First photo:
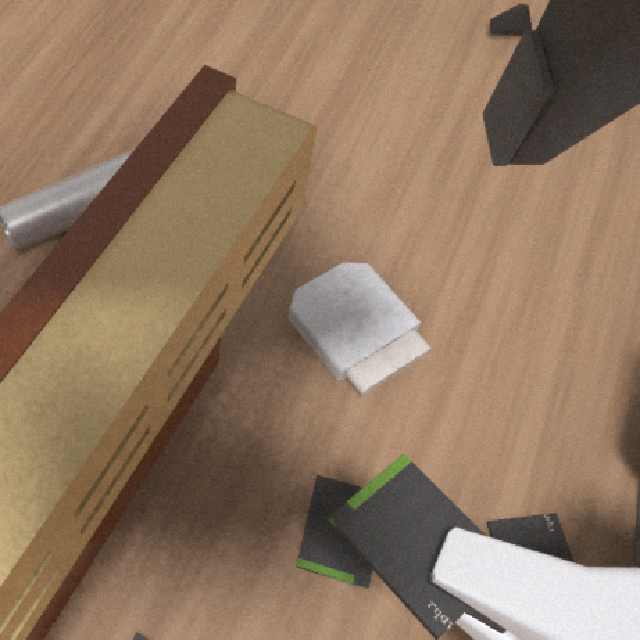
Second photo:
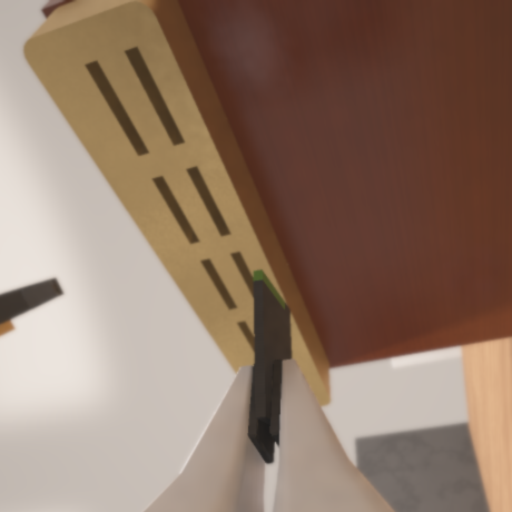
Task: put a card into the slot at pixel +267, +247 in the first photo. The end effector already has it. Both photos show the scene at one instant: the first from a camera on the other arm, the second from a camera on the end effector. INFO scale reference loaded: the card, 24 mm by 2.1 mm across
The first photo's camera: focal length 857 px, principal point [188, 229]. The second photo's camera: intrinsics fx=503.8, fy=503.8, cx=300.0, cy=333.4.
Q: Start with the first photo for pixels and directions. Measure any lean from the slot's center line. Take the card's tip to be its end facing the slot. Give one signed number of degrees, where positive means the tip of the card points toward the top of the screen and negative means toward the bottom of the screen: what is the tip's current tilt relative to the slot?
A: 17
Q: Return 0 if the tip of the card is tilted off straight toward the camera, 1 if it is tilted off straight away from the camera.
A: 1
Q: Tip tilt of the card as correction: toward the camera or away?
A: As correction, the tip should be tilted 13° toward the camera.
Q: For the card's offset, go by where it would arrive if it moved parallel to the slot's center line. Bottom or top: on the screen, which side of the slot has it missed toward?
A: bottom
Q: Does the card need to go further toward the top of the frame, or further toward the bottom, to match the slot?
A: Further toward the top
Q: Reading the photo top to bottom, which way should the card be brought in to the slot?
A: Toward the top
